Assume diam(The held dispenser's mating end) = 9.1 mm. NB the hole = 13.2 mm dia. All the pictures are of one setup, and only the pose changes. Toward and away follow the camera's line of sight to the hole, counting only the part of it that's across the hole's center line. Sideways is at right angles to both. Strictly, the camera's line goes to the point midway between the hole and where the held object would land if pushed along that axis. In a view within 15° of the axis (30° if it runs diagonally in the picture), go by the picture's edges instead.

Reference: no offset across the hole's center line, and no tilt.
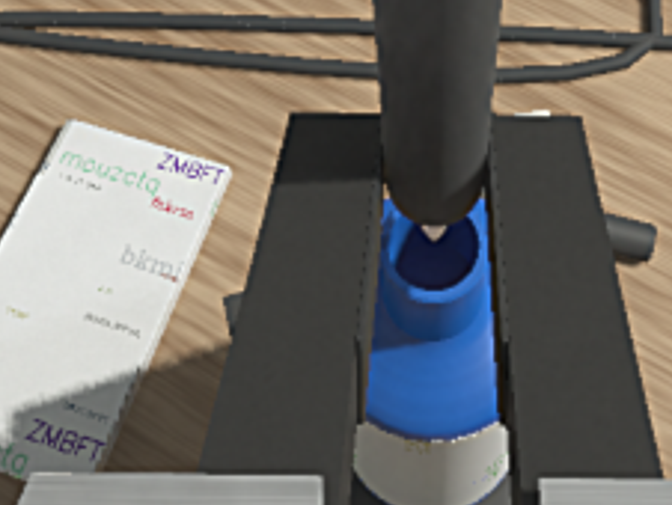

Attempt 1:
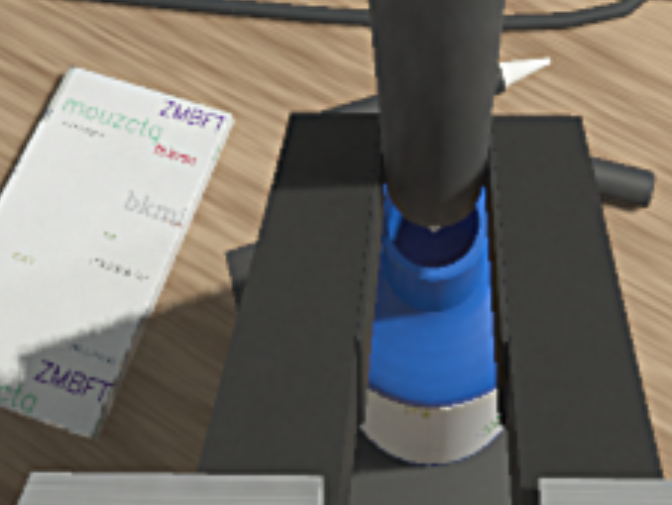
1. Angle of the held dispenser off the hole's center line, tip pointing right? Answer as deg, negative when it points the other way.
0

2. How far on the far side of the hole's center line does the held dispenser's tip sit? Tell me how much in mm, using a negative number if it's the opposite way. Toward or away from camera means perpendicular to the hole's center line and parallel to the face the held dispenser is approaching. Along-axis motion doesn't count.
-1.0

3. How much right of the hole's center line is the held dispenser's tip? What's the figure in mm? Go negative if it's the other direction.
+0.1

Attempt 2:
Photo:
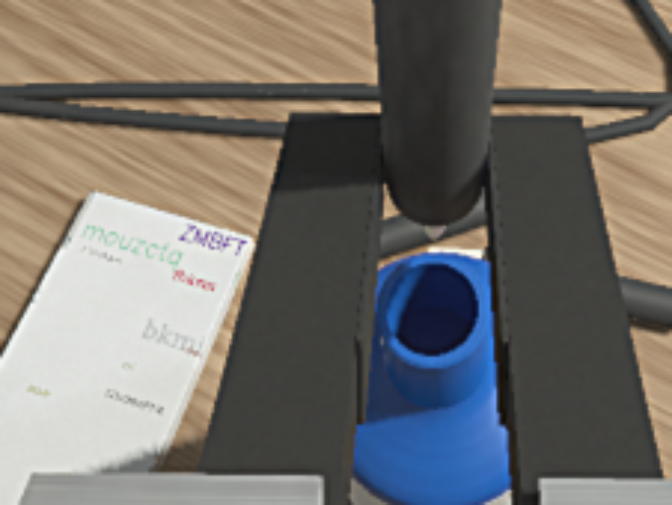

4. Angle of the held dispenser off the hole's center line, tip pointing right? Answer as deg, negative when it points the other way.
-2

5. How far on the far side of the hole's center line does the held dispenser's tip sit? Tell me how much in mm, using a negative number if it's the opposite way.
+7.1

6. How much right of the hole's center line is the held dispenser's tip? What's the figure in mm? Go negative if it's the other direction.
+1.2

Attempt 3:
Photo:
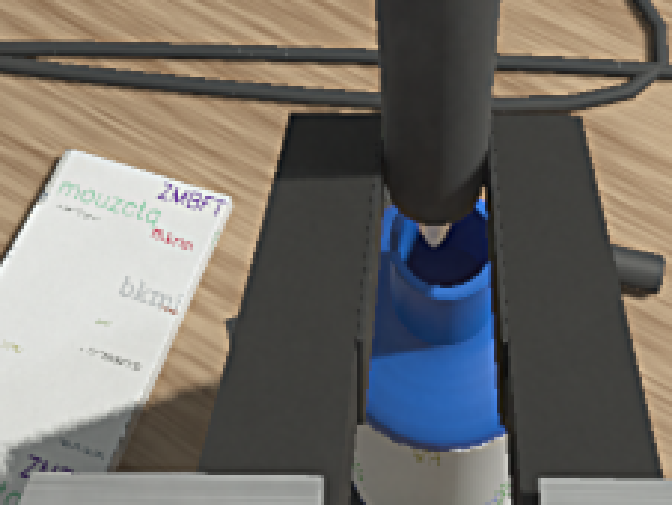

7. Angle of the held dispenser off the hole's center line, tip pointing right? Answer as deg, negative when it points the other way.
0

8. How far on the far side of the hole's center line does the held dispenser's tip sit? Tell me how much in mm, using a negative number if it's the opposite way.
-0.4

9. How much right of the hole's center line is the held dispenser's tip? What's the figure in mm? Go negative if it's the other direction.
-1.7

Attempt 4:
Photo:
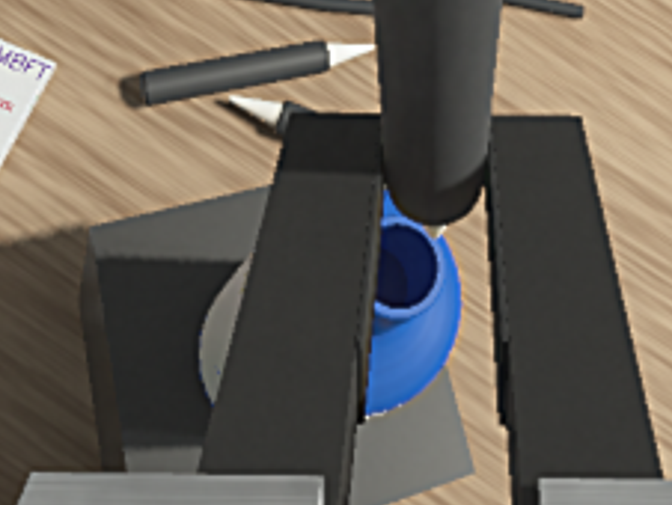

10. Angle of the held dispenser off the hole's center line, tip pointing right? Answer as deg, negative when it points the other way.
+16

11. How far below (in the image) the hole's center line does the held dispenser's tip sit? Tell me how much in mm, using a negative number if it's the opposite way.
+0.3

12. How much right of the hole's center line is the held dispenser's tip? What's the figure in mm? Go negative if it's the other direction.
-1.9

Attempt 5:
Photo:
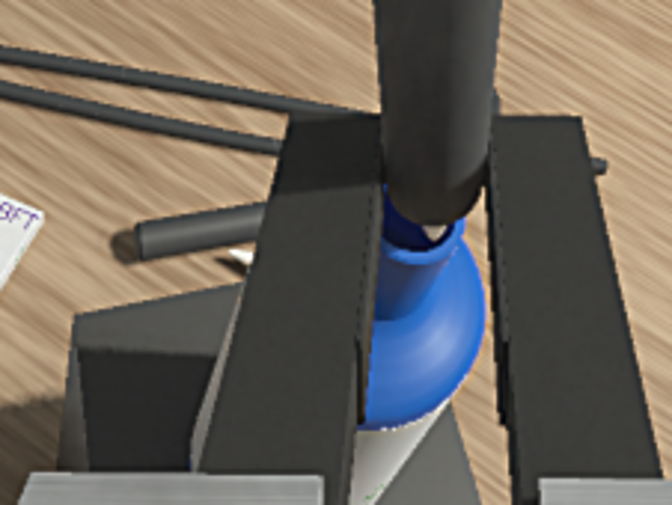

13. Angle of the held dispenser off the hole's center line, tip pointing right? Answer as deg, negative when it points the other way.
+10

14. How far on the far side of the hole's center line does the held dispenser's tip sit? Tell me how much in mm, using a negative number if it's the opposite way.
-3.3

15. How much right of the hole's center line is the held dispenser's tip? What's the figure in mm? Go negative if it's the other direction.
+4.1

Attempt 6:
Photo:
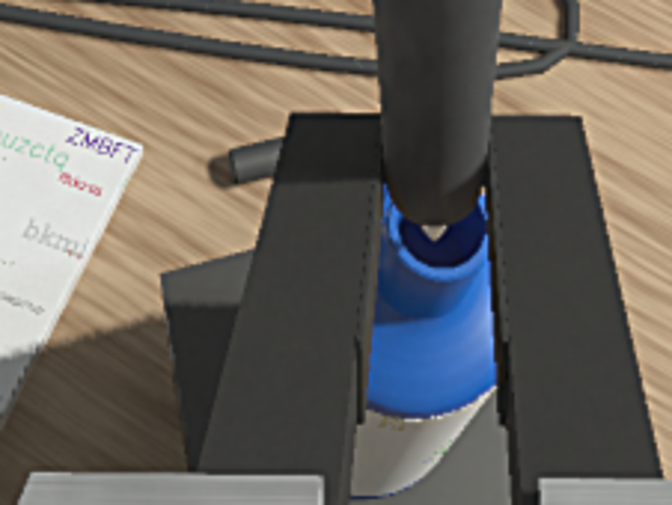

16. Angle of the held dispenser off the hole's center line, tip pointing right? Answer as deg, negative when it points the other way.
+8

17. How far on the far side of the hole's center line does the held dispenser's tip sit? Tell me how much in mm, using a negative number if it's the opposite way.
-3.9

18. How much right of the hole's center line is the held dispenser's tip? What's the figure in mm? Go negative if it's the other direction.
-0.5

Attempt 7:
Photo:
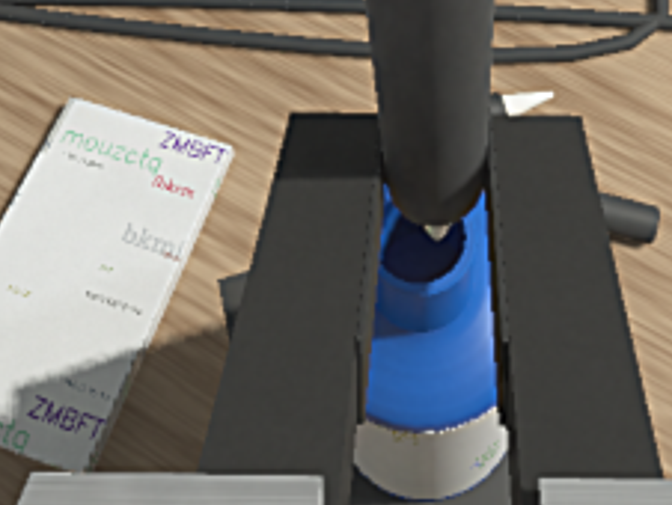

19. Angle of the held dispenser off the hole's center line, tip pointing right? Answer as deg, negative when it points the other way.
+1

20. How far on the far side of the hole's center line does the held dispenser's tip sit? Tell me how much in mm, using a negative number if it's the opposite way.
0.0

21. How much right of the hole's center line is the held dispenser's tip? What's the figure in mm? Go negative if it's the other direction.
+2.5
